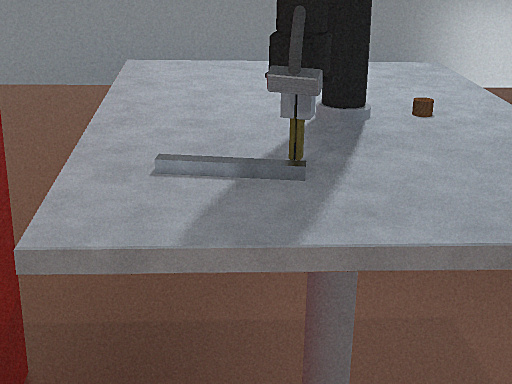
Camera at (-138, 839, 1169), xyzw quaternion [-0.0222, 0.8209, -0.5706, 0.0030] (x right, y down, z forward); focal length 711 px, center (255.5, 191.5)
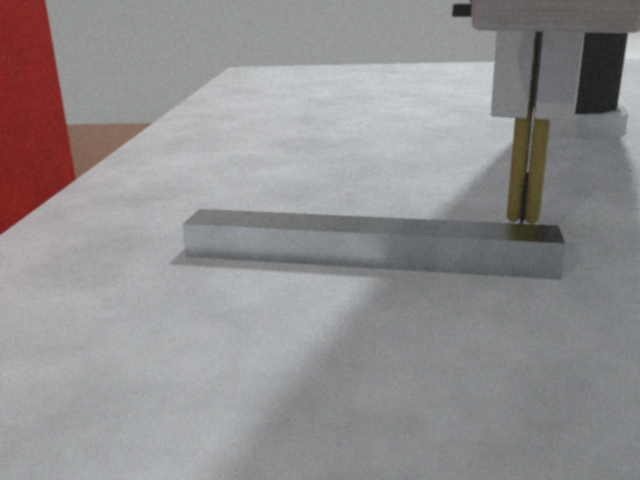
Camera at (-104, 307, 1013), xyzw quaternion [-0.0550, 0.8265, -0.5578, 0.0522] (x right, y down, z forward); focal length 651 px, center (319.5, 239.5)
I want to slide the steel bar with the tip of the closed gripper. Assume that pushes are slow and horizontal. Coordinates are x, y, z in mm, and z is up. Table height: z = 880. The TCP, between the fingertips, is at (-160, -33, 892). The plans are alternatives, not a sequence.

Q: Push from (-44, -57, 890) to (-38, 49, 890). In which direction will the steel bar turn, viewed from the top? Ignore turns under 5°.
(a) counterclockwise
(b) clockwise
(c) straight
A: a

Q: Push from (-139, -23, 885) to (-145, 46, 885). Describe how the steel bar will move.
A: It slides, and turns clockwise by about 30° (seen from above).

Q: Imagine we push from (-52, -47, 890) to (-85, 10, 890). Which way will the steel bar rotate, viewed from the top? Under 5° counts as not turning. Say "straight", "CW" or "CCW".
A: straight
